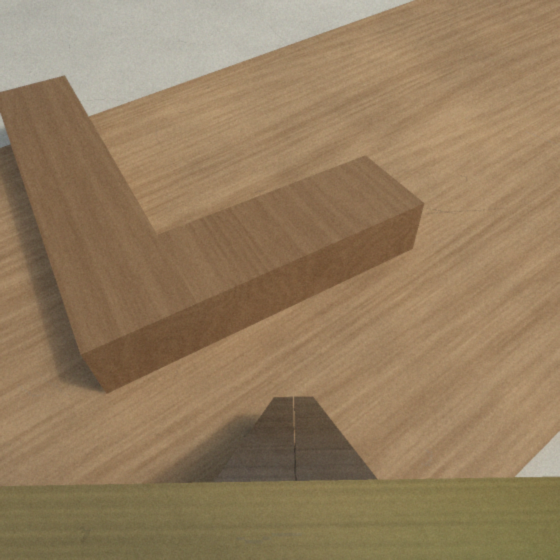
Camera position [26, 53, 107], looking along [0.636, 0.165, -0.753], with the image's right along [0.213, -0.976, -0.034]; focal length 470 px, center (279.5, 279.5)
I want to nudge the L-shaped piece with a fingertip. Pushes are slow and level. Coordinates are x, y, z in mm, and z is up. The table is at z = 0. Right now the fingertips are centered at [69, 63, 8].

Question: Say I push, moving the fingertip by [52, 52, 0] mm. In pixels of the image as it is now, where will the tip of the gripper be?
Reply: [160, 233]

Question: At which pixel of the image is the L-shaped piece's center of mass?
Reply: [146, 209]

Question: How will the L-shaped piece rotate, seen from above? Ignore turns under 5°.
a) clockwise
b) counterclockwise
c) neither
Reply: c
